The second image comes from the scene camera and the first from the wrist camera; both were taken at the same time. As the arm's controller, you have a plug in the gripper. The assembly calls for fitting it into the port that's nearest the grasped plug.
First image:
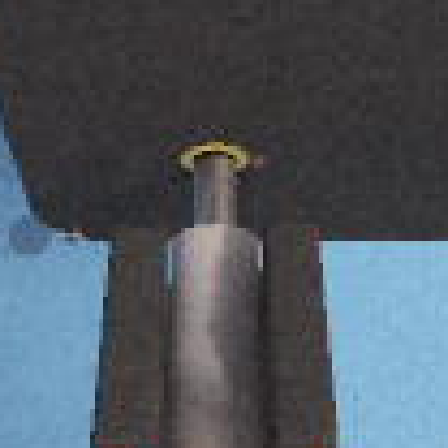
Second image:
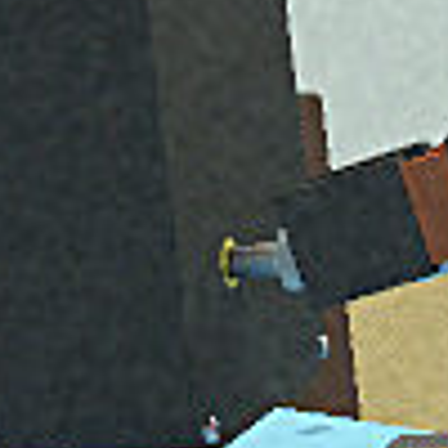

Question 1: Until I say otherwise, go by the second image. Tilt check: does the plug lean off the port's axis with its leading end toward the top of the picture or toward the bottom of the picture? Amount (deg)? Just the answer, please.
0°
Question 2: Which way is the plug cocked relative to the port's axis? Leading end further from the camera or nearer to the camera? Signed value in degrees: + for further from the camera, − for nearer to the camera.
0
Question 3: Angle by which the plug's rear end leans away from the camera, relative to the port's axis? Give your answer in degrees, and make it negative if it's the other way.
0
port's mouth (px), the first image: (214, 159)
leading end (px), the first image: (215, 160)
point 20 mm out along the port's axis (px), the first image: (214, 316)
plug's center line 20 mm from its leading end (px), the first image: (215, 317)
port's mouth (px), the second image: (230, 263)
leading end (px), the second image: (231, 262)
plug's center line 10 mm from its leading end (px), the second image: (282, 258)
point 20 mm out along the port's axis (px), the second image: (334, 256)
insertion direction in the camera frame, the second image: [-0.94, 0.13, 0.31]
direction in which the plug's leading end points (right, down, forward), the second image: [-0.94, 0.13, 0.31]
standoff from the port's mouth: 0 mm
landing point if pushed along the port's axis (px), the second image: (230, 262)
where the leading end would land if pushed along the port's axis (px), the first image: (215, 159)
